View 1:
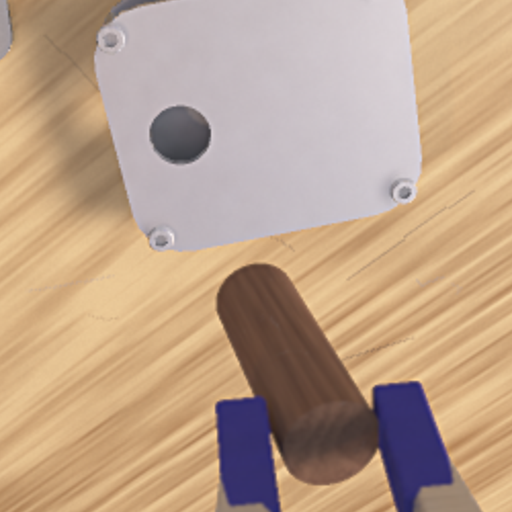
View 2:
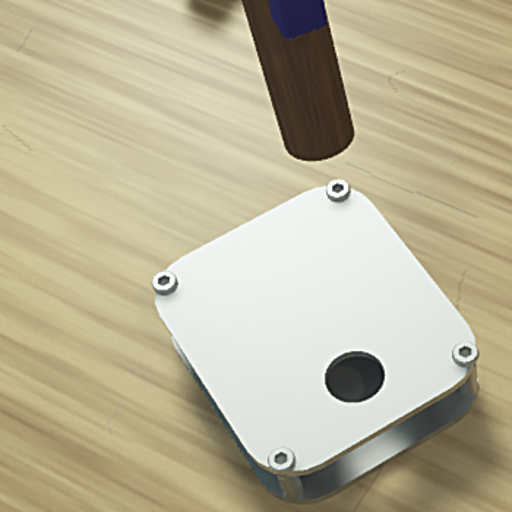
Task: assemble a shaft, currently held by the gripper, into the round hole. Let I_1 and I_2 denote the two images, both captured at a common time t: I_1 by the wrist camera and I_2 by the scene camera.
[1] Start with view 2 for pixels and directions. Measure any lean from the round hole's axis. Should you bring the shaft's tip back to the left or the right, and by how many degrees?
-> The left, 1.9°
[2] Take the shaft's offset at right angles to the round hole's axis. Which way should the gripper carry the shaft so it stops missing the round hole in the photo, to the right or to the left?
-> It should carry it to the left.
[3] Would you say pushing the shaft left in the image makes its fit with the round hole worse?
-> No
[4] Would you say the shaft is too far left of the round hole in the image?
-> No
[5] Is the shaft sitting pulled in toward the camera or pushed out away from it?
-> Pushed out away from the camera, 13.5 mm.
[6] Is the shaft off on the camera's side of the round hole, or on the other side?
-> the other side
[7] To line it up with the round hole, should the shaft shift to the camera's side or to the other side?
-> the camera's side
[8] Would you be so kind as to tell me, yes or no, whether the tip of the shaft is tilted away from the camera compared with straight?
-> No
